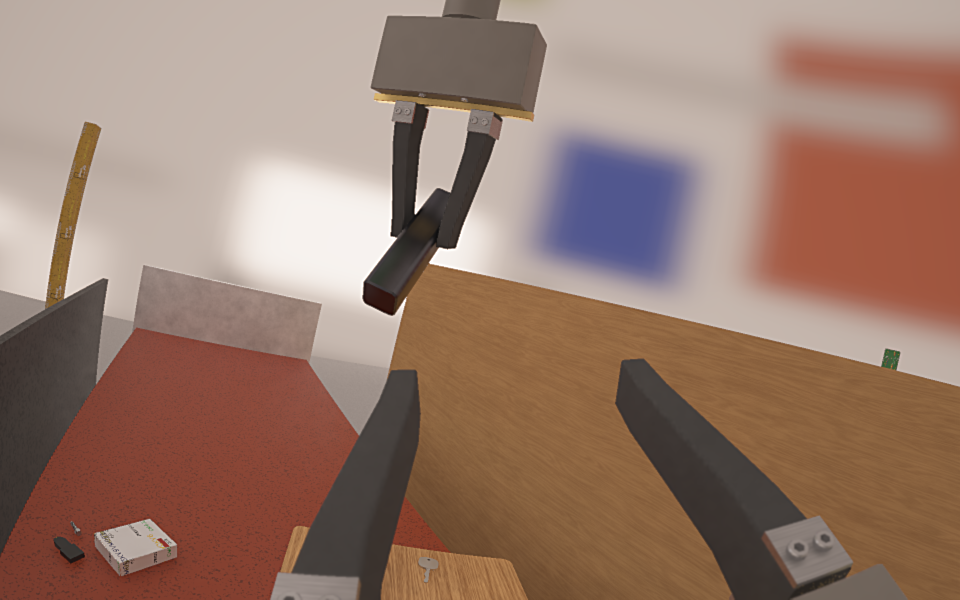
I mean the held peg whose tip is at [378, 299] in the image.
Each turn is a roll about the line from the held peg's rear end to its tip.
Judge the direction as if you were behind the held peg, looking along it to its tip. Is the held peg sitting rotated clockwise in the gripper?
no
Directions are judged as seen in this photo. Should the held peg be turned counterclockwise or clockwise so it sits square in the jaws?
counterclockwise
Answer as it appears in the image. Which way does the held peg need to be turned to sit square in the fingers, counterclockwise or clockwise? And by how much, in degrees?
15 deg counterclockwise
